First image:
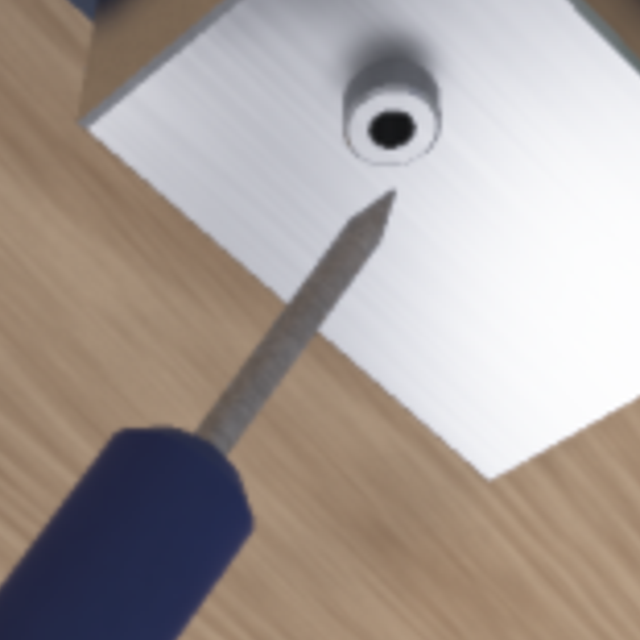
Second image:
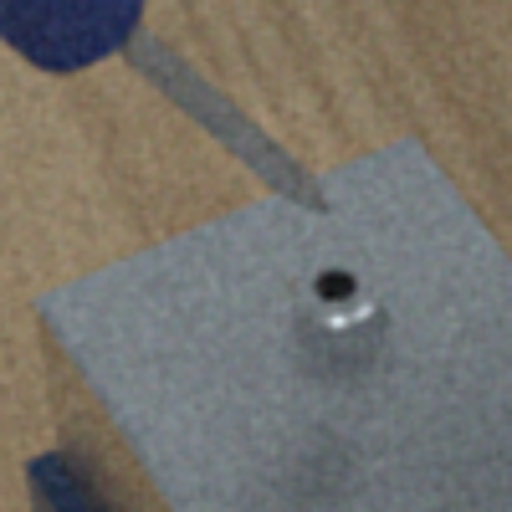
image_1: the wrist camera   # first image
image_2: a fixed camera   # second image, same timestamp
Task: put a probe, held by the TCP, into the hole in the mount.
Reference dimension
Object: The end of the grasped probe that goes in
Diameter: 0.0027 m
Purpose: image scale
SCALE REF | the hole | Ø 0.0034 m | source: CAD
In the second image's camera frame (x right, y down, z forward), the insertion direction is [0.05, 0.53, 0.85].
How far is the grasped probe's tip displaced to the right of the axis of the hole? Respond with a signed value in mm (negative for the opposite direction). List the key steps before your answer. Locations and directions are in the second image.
Tip at (329, 212), hole at (335, 285)
Gap along the axis ≈ 7.4 mm
Pushed straight in, it lands at (336, 285)
Its miss has a component of 0.1 px to the right
Scale that way ≈ 13.83 px/mm
Offset = 0.1 / 13.83 = 0.0 mm
=> 0.0

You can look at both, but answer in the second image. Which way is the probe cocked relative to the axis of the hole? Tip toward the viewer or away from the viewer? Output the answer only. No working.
Away

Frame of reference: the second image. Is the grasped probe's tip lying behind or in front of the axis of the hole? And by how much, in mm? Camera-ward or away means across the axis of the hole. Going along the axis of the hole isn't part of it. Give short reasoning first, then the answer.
The second image: tip at (329, 212), hole at (335, 285)
The first image: tip at (394, 190), hole at (392, 129)
Let g be the gap along the axis, d the offset away from the second image's camera, and s the offset to the right in the second image
s ≈ 0.0 mm
In the second image it looks 5.1 mm out along the axis: 0.69 g + 0.73 d = 5.1
In the first image it looks 4.1 mm out along the axis: 0.55 g - 0.81 d - 0.19 s = 4.1
Solving: g = 7.4 mm, d = 0.0 mm
=> 0.0 mm

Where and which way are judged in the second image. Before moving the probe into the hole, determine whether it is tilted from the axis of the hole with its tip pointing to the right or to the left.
Right

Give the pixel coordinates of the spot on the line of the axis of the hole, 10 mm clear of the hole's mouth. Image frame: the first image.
(394, 212)

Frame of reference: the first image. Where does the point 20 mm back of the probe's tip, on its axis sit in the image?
(241, 401)

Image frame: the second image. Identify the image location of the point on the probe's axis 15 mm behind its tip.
(201, 101)

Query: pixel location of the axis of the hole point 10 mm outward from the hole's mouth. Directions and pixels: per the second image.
(327, 186)

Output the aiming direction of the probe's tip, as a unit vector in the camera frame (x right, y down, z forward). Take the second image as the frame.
[0.57, 0.34, 0.75]

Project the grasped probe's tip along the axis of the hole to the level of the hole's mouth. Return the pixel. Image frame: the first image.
(392, 129)
